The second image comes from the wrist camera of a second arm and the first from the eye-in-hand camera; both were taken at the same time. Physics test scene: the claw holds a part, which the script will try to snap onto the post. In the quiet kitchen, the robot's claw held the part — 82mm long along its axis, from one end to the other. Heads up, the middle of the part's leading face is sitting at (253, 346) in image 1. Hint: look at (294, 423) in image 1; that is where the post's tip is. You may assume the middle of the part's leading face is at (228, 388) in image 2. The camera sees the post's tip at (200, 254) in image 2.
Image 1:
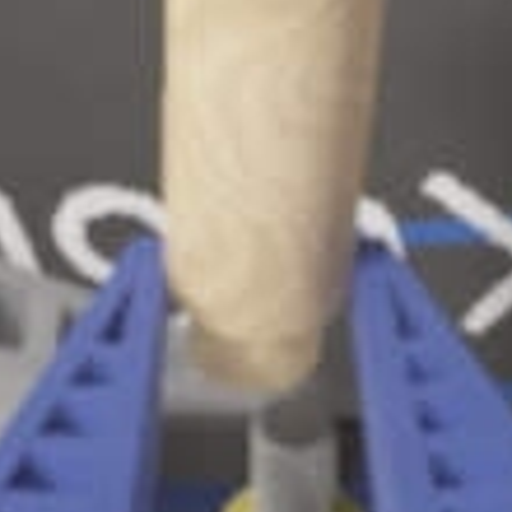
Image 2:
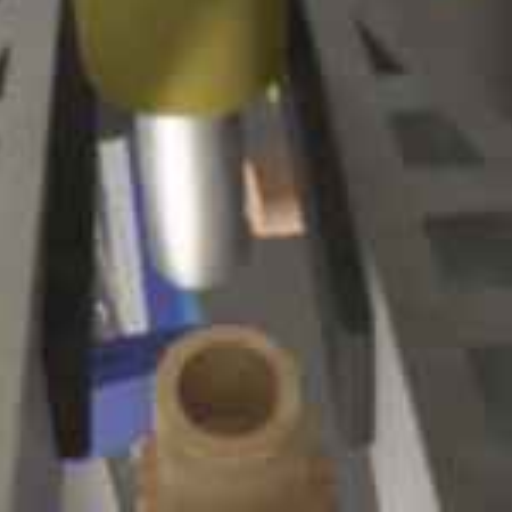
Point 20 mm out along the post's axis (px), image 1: (294, 282)
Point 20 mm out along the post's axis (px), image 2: (214, 439)
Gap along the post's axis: 10 mm
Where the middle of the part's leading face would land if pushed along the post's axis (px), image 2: (221, 290)
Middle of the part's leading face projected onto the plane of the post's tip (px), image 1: (255, 412)
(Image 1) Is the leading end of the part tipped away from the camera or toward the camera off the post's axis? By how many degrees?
0°
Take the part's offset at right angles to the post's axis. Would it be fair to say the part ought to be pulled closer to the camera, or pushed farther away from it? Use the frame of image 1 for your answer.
pulled
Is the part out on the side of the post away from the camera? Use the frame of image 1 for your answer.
Yes
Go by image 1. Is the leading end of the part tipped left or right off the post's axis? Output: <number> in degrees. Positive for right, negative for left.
-3
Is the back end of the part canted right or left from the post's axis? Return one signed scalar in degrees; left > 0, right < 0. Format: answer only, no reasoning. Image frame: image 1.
-3
